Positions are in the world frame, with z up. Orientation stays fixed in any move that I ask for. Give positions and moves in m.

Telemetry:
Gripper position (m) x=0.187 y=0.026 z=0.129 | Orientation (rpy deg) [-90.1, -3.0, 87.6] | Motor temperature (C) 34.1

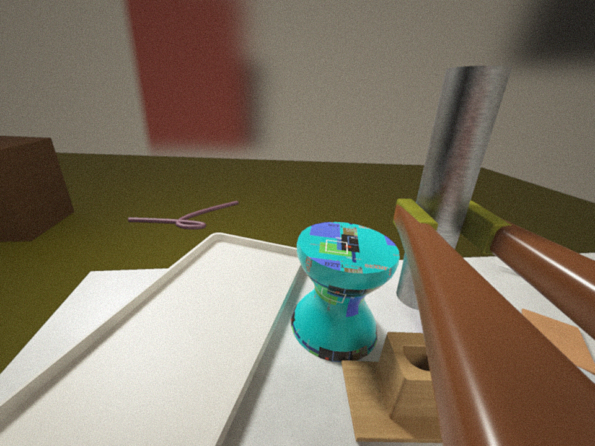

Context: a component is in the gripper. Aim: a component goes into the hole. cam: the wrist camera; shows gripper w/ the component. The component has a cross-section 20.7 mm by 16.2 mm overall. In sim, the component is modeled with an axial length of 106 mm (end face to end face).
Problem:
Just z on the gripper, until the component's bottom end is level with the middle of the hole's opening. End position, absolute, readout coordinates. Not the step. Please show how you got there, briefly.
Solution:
Now at x=0.187 y=0.026 z=0.129
Move by x=0.000 y=0.000 z=-0.041
x: 0.187 + 0.000 = 0.187
y: 0.026 + 0.000 = 0.026
z: 0.129 - 0.041 = 0.088
Answer: x=0.187 y=0.026 z=0.088
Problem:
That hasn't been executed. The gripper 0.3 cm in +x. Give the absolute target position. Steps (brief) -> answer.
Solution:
Now at x=0.187 y=0.026 z=0.129
Move by x=0.003 y=0.000 z=0.000
x: 0.187 + 0.003 = 0.190
y: 0.026 + 0.000 = 0.026
z: 0.129 + 0.000 = 0.129
Answer: x=0.190 y=0.026 z=0.129
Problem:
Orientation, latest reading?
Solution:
[-90.1, -3.0, 87.6]
